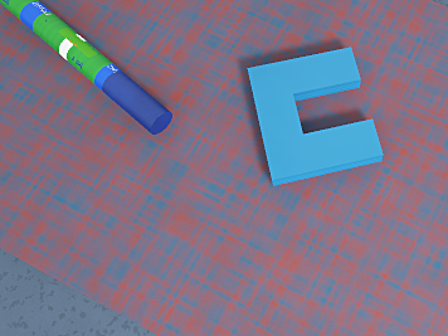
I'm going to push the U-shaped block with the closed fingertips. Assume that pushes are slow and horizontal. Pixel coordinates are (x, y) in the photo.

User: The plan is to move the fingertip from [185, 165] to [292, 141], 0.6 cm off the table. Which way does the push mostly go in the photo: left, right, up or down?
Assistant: right

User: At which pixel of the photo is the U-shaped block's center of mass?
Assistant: [307, 115]

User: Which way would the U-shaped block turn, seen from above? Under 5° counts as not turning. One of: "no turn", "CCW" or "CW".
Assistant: CCW
